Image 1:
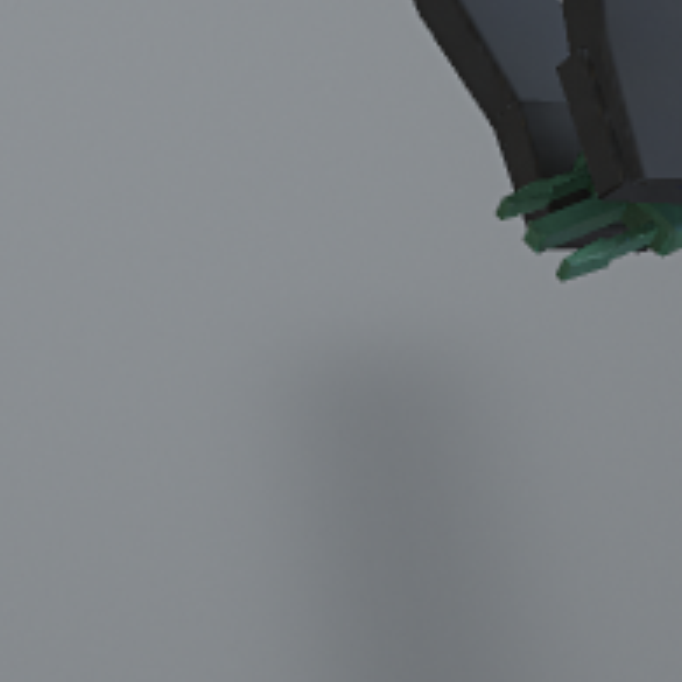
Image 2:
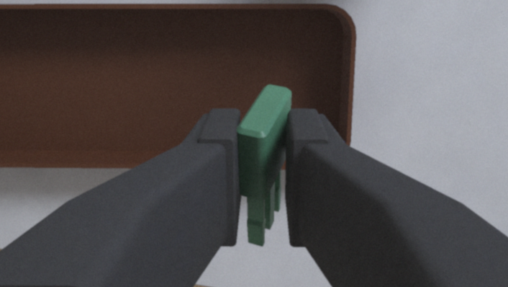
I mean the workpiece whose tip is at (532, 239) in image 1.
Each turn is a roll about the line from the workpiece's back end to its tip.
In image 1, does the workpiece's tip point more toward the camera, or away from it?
toward
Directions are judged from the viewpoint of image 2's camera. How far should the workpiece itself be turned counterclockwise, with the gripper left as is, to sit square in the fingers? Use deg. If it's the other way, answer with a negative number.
20
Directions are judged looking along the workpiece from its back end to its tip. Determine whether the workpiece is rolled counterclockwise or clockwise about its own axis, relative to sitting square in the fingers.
clockwise
